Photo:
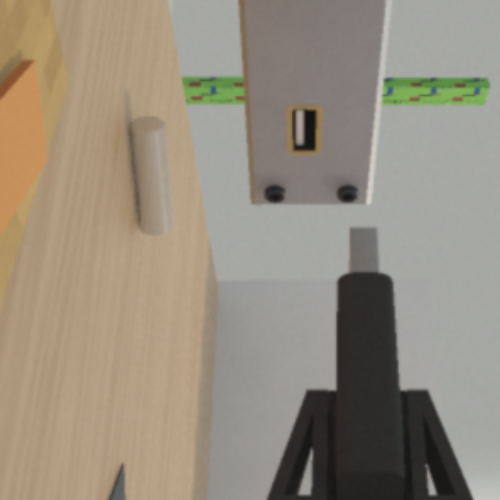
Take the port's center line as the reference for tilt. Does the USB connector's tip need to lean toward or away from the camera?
It needs to lean toward the camera.
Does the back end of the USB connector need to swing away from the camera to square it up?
Yes
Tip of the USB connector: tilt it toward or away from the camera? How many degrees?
Toward, 10°
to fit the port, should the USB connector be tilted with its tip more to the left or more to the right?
left
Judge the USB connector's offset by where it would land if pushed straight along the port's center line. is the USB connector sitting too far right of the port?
yes
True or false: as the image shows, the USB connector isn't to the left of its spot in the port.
True
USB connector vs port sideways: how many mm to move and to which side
9.7 mm, left
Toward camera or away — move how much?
9.8 mm away from the camera.
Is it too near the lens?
Yes
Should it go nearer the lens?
No
